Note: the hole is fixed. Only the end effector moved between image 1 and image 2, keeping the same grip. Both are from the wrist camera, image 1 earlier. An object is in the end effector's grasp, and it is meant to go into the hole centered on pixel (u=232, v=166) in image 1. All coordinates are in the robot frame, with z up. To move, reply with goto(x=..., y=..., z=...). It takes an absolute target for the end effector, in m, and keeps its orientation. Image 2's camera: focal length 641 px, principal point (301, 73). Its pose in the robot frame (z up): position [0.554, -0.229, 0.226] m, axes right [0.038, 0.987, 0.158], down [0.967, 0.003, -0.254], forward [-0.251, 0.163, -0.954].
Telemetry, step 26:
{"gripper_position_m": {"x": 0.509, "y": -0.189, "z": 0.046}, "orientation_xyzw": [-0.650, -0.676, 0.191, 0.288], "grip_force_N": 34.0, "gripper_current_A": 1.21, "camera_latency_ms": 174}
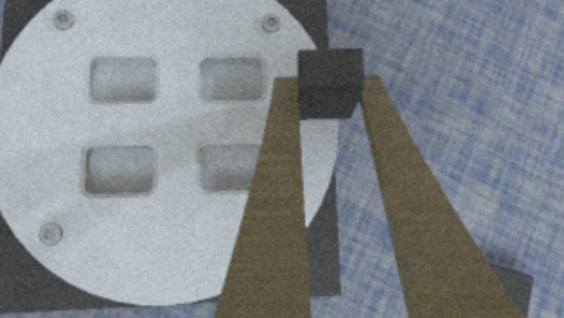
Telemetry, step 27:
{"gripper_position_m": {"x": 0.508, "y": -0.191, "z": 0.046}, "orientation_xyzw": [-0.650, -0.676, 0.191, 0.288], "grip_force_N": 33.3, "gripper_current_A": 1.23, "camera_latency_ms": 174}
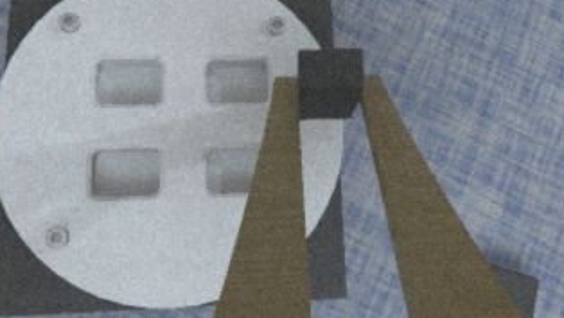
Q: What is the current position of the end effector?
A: {"x": 0.508, "y": -0.191, "z": 0.046}
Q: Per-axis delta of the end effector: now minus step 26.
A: {"x": -0.001, "y": -0.002, "z": 0.000}
